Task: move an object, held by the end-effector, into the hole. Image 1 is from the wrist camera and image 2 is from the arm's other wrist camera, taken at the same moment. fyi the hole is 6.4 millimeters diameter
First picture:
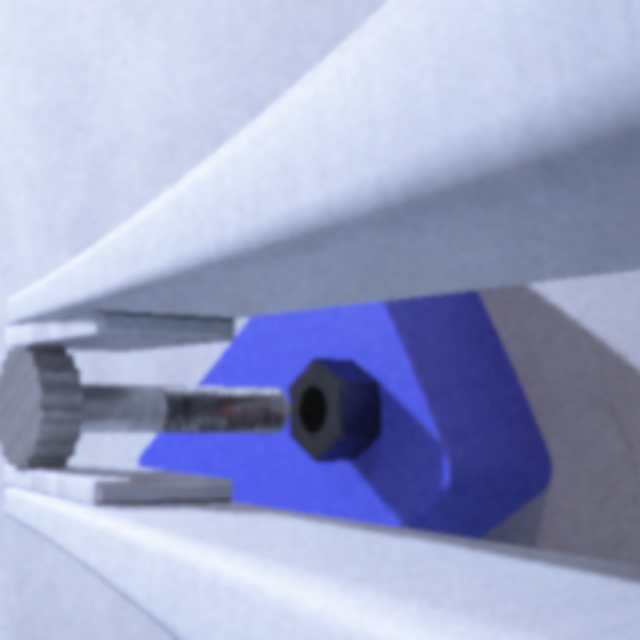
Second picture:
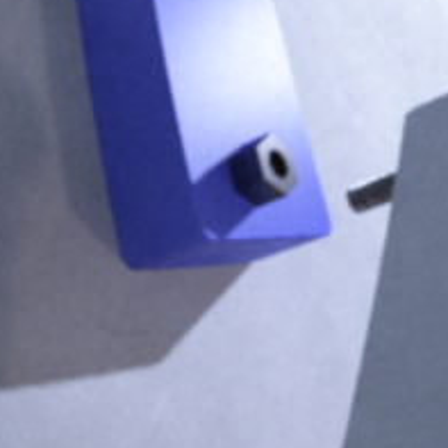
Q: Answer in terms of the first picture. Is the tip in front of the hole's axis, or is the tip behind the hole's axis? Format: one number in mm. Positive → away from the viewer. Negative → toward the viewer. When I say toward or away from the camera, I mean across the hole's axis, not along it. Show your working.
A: The first picture: tip at x=276, y=411, hole at x=312, y=409
The second picture: tip at x=353, y=201, hole at x=278, y=163
Let g be the gap along the axis, d the offset away from the first picture's camera, and s the offset downward in the first picture
s ≈ 0.2 mm
In the first picture it looks 4.1 mm out along the axis: 0.77 g + 0.64 d = 4.1
In the second picture it looks 11.0 mm across the axis (down is positive): -0.67 d - 0.75 s = 11.0
Solving: g = 19.2 mm, d = -16.6 mm
=> -16.6
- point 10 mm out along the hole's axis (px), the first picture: x=255, y=408
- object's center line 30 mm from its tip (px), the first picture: x=32, y=407
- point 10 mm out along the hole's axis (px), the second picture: x=318, y=146
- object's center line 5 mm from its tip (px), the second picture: x=377, y=192
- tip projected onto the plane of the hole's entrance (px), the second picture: x=267, y=233
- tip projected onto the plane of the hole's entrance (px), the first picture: x=397, y=413

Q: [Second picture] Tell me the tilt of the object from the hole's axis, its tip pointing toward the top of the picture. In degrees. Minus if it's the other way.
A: 0
